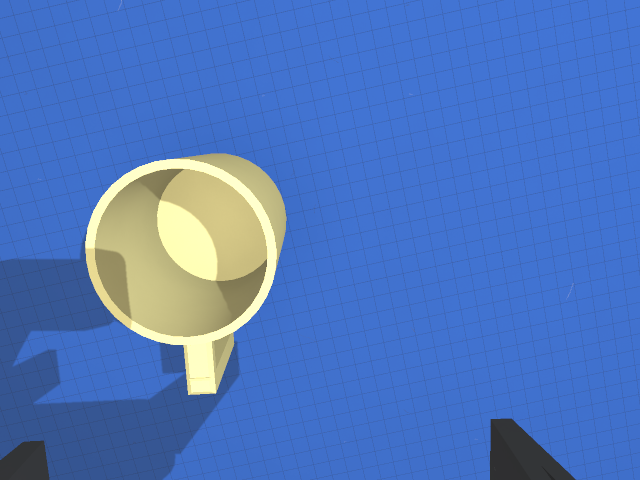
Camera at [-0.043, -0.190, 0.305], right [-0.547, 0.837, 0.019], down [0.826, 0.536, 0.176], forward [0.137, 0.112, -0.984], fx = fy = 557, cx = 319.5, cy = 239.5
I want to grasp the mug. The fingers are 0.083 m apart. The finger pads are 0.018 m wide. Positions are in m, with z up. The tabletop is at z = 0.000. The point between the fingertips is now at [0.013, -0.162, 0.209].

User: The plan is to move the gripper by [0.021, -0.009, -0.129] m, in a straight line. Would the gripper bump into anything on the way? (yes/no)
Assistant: yes
